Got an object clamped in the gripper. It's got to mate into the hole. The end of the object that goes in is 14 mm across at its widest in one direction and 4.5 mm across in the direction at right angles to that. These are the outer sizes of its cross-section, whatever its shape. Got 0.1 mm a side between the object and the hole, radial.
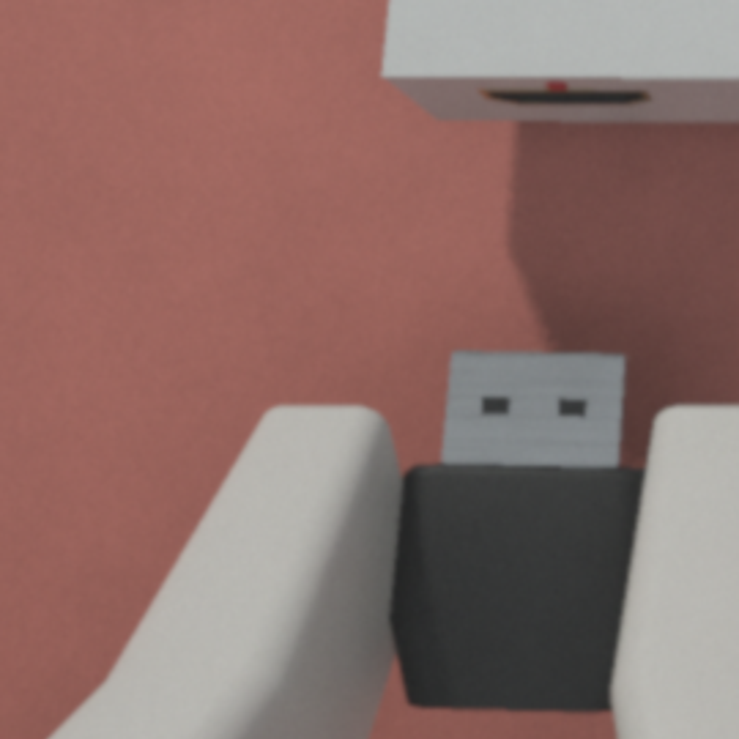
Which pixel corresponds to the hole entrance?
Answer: (568, 97)

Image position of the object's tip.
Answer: (544, 353)

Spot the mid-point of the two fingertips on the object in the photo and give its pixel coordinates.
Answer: (534, 498)

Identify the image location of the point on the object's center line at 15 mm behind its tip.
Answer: (529, 545)

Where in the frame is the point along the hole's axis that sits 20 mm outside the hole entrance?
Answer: (554, 314)

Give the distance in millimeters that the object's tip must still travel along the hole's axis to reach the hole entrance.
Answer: 23.9 mm

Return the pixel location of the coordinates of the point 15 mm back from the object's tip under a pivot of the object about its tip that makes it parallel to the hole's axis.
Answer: (532, 546)

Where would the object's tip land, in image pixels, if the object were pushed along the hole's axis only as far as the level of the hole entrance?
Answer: (562, 73)

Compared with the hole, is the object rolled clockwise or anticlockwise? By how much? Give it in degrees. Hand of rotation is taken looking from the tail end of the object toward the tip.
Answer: 1° anticlockwise

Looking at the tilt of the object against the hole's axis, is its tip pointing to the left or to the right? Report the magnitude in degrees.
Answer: 1° right

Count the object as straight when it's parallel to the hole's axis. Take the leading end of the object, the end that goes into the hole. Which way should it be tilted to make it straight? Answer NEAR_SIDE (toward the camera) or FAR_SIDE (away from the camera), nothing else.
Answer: FAR_SIDE

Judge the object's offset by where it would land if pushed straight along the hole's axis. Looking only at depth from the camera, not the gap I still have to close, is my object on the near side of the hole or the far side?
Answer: It's on the near side.

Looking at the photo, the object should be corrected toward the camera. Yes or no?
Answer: No
